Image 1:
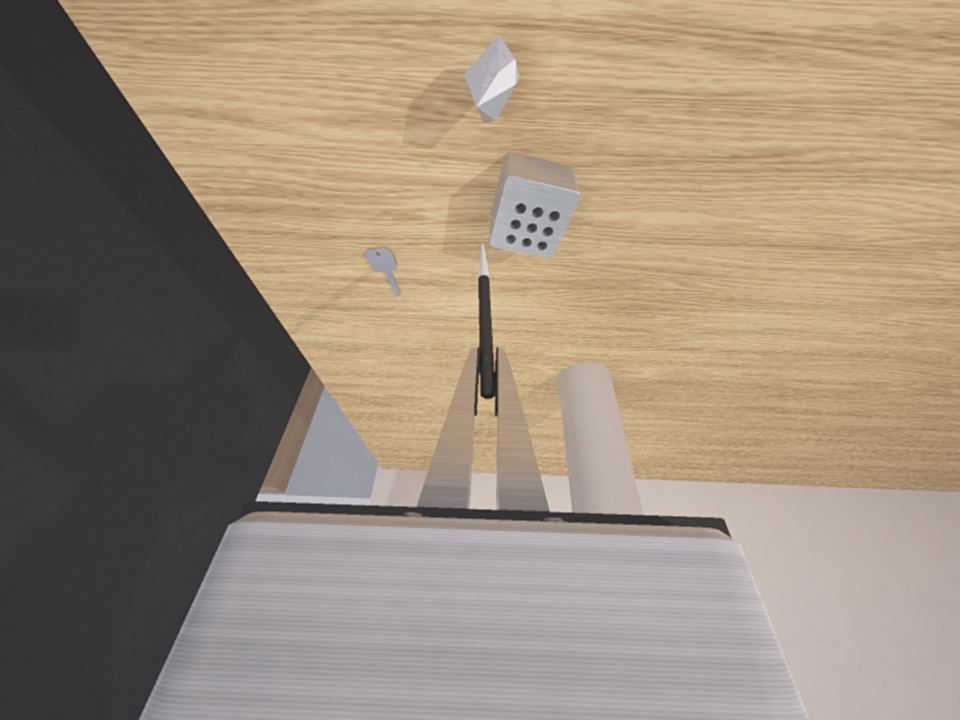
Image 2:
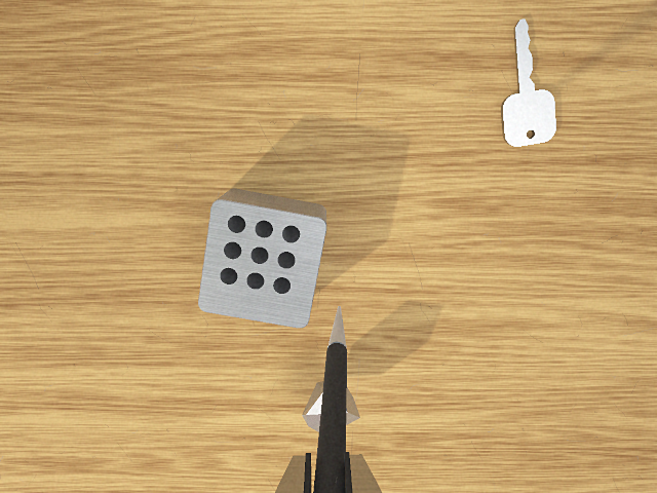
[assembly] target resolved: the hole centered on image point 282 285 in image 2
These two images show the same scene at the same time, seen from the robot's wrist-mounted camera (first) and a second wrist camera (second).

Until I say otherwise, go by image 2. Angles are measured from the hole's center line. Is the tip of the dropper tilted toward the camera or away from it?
toward

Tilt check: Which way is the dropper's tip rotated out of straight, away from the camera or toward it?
The tip is rotated 3° toward the camera.

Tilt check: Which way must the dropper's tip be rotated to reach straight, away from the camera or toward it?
The tip must be rotated 3° away from the camera.

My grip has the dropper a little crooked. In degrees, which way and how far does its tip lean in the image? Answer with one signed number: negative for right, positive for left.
-3°

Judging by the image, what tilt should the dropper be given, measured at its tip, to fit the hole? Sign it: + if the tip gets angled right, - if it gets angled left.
-3°

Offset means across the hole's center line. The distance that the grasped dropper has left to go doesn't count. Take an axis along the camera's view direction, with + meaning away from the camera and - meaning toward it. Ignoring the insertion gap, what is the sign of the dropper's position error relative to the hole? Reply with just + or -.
-

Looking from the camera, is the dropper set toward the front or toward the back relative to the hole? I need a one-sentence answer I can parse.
It is set toward the front.

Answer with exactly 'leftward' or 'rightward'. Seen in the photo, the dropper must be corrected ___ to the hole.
leftward
